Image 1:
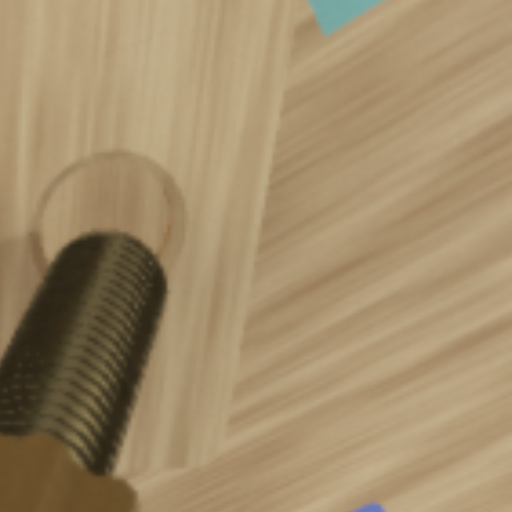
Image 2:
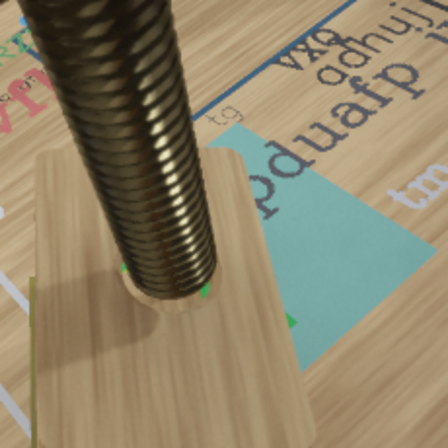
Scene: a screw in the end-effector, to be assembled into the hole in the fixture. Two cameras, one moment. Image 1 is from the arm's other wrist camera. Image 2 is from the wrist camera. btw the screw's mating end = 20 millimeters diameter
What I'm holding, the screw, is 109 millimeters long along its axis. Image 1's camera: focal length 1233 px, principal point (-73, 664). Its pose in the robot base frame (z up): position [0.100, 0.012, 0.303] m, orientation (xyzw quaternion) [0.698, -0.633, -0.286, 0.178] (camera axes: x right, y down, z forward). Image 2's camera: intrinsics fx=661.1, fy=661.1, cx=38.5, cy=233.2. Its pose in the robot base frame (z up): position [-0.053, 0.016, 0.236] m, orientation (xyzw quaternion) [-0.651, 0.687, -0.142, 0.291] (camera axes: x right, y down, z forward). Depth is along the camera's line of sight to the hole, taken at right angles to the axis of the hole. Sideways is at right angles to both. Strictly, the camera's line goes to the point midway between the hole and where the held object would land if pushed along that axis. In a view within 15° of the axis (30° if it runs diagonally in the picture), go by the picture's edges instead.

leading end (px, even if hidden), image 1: (106, 289)
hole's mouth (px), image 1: (108, 232)
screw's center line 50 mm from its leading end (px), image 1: (44, 441)
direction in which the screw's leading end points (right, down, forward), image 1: [0.27, -0.61, 0.74]
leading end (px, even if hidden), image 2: (172, 262)
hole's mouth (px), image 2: (167, 267)
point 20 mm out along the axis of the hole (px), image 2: (182, 215)
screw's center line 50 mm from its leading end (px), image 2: (125, 103)
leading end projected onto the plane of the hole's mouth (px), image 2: (164, 287)
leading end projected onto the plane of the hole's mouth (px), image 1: (96, 265)
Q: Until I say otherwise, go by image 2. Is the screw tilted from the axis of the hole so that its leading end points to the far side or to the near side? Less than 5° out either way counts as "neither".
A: far side
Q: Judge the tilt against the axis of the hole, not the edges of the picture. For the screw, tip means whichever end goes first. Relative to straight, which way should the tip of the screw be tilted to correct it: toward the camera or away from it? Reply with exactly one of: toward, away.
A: toward
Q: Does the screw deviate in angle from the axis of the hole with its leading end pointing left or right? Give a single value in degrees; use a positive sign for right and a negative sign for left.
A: 16
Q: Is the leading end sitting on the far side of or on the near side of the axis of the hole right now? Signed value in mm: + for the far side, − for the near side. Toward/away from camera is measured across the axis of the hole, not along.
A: -5.5
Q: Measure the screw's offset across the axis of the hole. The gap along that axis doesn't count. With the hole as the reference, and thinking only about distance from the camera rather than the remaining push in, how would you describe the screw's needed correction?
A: Further from the camera
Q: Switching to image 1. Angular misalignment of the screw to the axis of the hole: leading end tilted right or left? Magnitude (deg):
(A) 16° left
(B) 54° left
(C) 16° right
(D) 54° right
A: C
